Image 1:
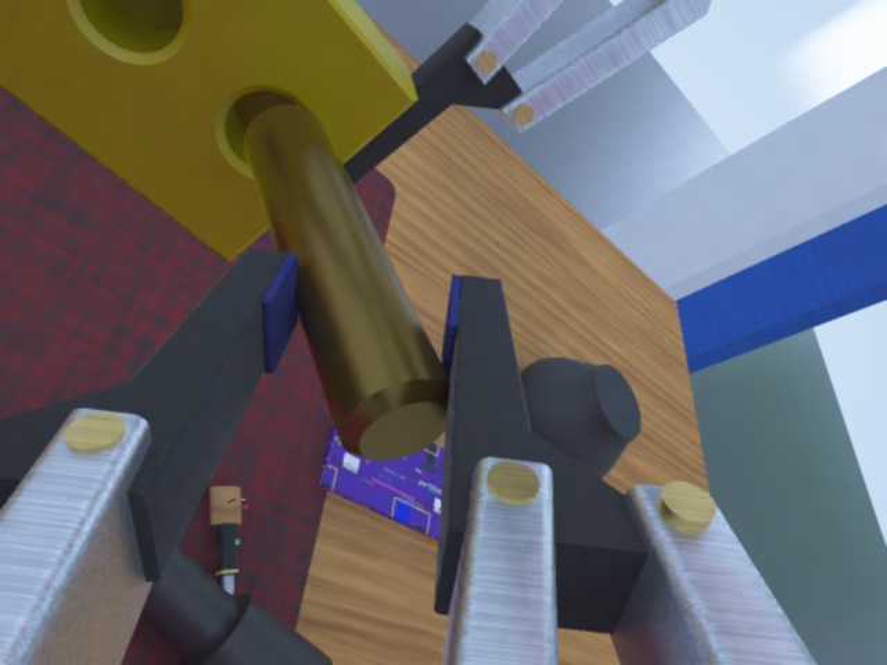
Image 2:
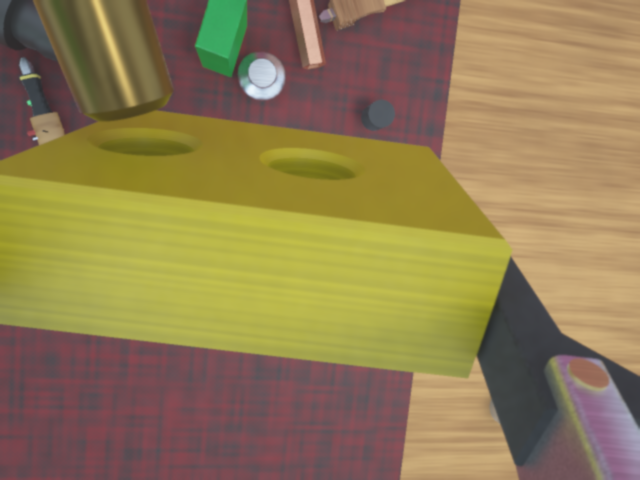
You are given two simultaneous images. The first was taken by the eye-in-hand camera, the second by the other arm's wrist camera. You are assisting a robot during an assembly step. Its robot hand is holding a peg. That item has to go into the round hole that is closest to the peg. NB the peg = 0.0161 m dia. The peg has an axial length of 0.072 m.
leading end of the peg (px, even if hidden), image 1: (284, 138)
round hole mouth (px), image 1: (267, 136)
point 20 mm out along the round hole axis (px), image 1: (259, 179)
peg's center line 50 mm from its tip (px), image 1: (356, 314)
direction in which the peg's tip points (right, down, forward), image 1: [-0.37, -0.71, 0.60]
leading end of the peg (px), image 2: (131, 111)
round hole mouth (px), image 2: (147, 140)
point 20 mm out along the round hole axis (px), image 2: (143, 26)
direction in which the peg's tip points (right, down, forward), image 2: [0.16, 0.86, 0.49]
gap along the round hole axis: 6.1 mm
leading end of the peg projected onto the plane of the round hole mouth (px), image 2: (133, 145)
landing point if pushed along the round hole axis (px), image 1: (286, 126)
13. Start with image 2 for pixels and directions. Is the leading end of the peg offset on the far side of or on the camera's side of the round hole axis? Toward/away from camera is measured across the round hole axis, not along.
camera's side
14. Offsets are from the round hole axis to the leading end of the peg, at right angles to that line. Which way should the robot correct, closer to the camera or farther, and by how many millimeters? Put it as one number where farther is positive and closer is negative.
+3.6 mm
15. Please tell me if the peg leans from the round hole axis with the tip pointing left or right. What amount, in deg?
right, 17 degrees
